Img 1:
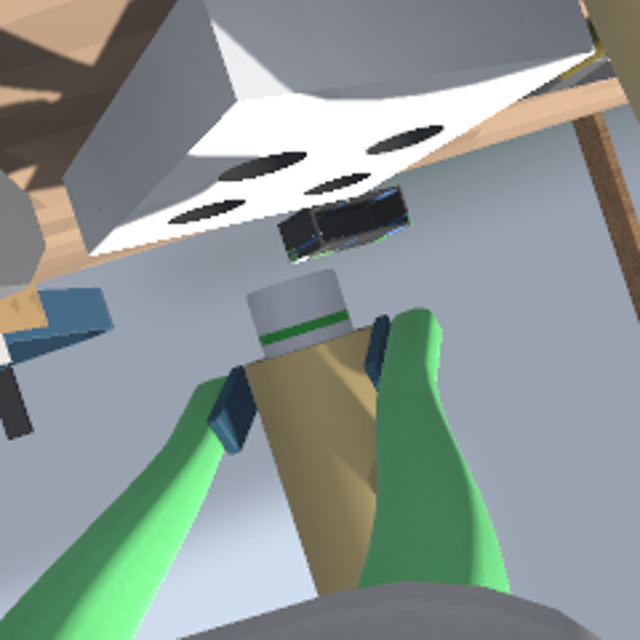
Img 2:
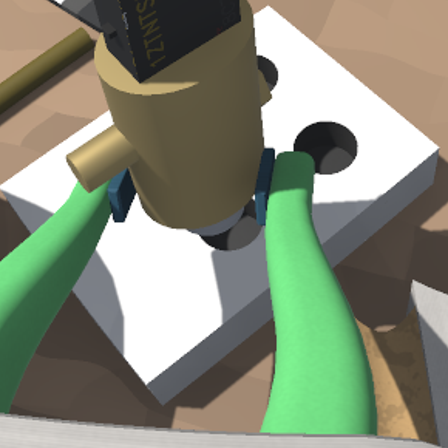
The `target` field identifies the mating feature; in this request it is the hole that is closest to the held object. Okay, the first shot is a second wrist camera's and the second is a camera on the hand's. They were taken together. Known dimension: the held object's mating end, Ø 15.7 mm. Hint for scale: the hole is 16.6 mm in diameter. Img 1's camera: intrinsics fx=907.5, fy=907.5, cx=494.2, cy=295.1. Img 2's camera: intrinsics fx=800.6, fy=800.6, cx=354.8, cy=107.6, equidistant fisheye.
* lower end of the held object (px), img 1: (289, 281)
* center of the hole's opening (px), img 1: (263, 166)
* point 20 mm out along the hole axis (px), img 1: (298, 271)
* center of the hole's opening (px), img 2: (229, 220)
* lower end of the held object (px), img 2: (208, 205)
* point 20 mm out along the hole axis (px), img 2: (218, 177)
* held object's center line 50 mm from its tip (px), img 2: (176, 46)
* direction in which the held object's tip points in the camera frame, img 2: [-0.04, 0.62, 0.78]
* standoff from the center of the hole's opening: 21.9 mm
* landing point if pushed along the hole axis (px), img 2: (221, 251)
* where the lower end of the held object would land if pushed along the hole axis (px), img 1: (249, 160)
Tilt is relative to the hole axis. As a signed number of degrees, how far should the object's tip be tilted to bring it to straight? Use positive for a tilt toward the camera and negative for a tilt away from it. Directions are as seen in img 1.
-2°
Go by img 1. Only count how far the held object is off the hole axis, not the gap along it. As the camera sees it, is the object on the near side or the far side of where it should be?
the near side
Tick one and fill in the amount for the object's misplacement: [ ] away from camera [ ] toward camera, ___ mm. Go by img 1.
Toward camera, 8.2 mm
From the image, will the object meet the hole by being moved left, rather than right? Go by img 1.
No
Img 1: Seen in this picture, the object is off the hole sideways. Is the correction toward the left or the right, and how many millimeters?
Toward the right, 1.9 mm
